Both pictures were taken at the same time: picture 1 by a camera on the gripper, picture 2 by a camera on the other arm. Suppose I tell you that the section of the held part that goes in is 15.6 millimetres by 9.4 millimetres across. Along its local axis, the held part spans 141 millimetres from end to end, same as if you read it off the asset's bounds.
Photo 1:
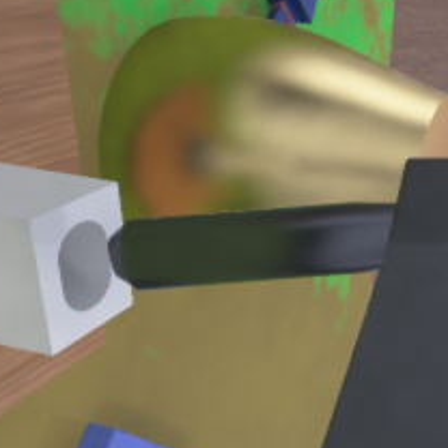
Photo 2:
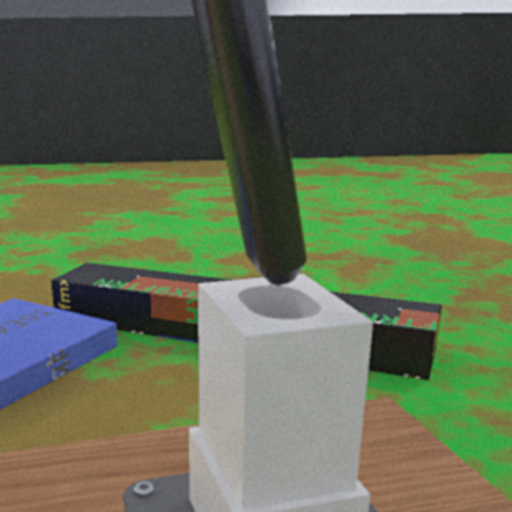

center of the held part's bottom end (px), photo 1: [116, 256]
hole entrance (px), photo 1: [86, 266]
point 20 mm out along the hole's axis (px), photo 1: [169, 281]
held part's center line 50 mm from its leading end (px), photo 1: [354, 238]
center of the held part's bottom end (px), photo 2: [278, 272]
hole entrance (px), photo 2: [278, 301]
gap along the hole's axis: 7 mm
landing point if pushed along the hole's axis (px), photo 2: [277, 306]
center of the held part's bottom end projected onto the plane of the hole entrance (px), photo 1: [88, 251]
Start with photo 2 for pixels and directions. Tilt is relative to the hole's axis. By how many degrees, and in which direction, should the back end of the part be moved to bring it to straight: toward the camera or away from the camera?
13.6°, away from the camera
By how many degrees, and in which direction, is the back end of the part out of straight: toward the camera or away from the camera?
13.6°, toward the camera
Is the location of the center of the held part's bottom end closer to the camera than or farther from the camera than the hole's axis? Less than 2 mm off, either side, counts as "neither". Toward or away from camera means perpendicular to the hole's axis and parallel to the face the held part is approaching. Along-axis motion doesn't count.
closer
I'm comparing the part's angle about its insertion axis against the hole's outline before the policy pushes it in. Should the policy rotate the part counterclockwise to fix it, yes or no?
Yes.
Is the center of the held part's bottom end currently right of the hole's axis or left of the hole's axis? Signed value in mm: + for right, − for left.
0
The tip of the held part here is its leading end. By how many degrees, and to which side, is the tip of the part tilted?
11.0° to the right
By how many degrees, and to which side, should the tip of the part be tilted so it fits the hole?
11.0° to the left
